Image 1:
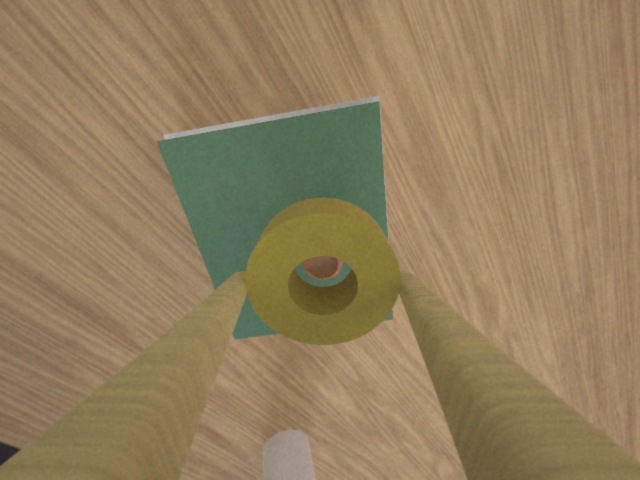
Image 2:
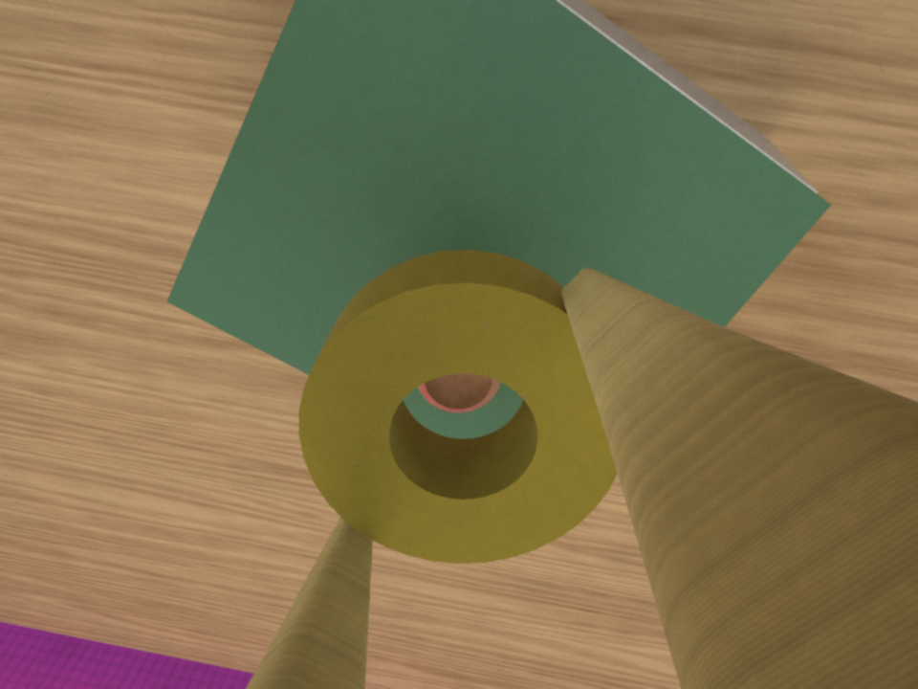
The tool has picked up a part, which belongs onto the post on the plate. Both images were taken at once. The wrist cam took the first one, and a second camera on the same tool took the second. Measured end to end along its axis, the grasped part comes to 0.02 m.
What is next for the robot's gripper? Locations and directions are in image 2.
It's lined up and straight, so slide it straight on.
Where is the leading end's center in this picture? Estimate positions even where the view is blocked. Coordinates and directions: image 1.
[323, 261]
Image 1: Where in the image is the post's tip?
[322, 264]
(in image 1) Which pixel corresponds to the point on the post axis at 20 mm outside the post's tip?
[322, 290]
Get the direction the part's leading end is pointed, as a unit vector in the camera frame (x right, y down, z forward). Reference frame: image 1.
[0.00, -0.42, 0.91]
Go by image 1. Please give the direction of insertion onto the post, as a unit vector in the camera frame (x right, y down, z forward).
[0.00, -0.42, 0.91]
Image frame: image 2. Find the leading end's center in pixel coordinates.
[463, 385]
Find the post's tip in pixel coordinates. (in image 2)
[458, 379]
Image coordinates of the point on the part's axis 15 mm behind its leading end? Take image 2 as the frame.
[463, 424]
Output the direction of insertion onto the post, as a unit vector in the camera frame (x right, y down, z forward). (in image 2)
[0.01, -0.41, 0.91]
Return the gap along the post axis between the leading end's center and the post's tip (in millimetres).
0.2
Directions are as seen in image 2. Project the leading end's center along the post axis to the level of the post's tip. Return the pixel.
[463, 385]
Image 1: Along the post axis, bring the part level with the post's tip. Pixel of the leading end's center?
[323, 261]
